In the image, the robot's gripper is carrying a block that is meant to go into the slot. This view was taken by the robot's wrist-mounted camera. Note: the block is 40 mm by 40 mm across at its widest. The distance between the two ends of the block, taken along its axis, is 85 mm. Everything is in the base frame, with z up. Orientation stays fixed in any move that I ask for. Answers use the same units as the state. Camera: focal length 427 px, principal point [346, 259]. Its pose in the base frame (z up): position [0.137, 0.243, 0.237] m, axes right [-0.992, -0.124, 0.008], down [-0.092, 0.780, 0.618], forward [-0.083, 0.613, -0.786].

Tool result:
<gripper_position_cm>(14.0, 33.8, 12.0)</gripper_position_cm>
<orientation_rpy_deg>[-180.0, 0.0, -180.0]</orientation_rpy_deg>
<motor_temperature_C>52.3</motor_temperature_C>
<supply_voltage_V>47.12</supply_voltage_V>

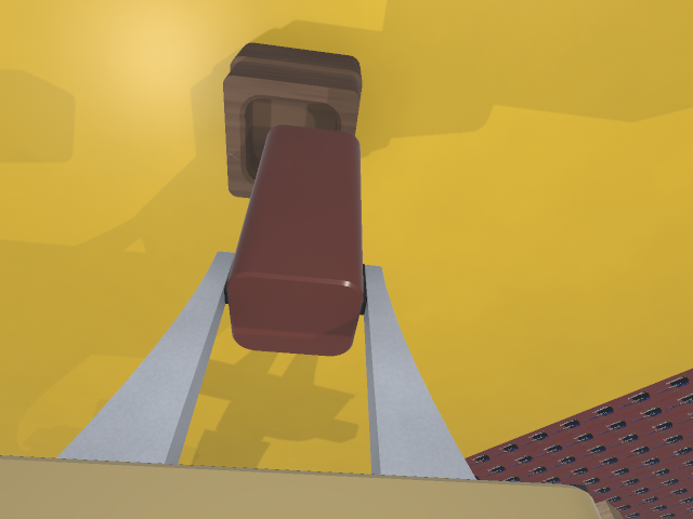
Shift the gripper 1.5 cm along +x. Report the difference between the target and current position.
(1.5, 0.0, 0.0)

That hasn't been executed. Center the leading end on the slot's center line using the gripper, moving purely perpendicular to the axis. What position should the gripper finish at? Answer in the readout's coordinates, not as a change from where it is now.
(15.1, 33.4, 12.0)
